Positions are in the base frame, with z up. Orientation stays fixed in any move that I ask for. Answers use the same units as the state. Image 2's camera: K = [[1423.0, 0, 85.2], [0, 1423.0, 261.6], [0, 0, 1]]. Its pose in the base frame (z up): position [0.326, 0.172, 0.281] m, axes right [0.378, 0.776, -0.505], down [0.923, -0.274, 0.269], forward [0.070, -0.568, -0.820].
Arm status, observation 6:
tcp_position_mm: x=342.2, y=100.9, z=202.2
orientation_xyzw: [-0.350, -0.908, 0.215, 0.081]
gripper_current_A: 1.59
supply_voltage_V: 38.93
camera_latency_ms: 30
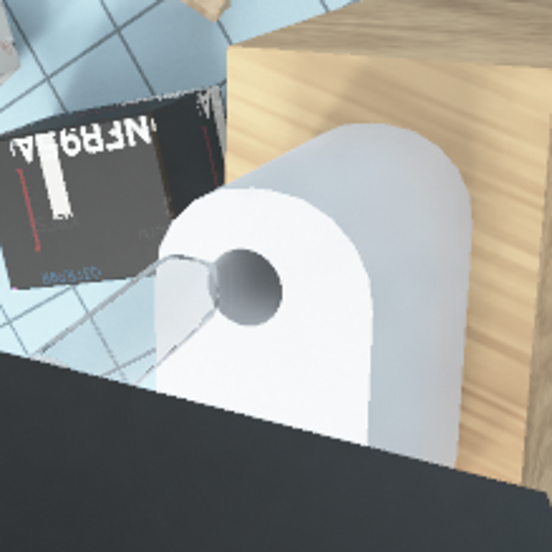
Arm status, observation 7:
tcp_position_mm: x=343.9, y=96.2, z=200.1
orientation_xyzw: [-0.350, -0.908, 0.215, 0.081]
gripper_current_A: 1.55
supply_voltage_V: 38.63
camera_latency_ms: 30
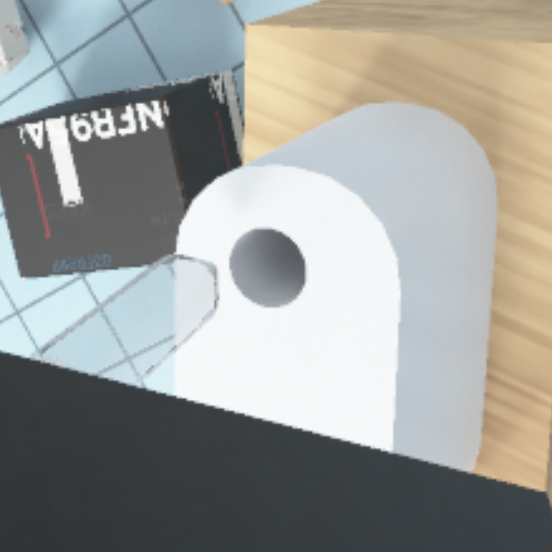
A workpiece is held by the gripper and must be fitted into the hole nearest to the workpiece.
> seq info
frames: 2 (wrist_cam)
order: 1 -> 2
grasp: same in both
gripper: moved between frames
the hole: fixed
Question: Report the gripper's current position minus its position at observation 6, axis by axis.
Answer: x=1.7, y=-4.7, z=-2.1

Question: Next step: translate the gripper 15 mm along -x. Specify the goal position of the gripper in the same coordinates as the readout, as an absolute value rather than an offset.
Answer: x=328.9, y=96.2, z=200.1
